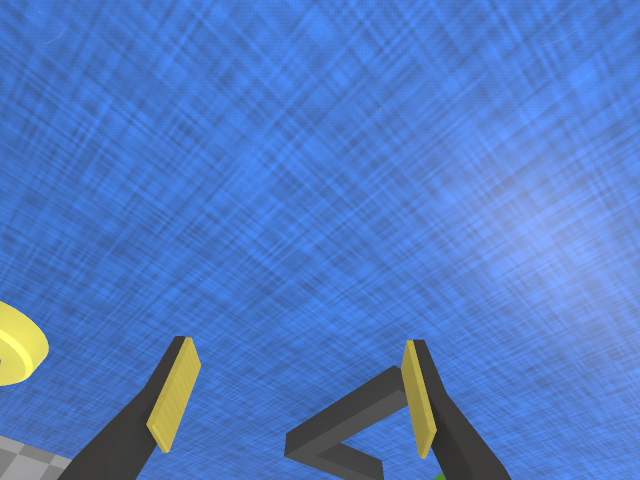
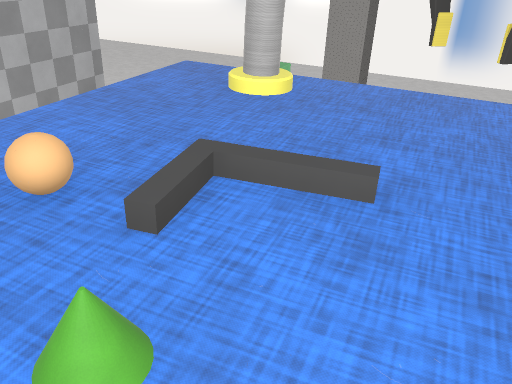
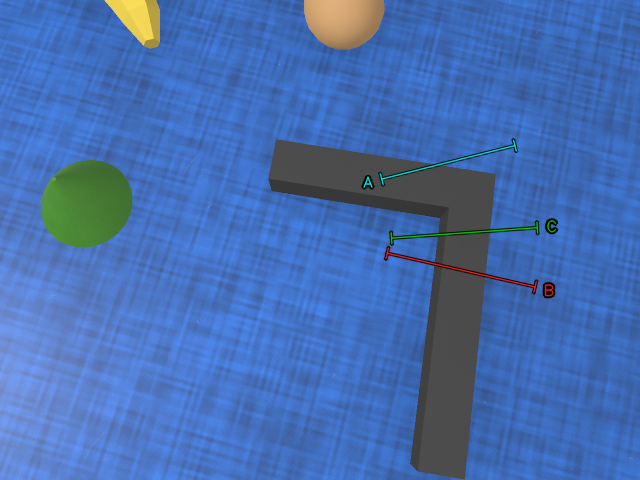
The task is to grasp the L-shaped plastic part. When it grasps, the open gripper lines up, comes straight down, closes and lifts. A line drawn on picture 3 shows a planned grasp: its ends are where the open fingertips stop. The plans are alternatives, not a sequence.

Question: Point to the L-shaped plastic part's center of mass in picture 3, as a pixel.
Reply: [416, 261]

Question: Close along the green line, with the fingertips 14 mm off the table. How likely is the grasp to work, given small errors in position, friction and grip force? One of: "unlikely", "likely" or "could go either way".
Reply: likely

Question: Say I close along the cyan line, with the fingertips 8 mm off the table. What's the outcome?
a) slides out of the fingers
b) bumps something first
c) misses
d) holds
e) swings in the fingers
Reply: b
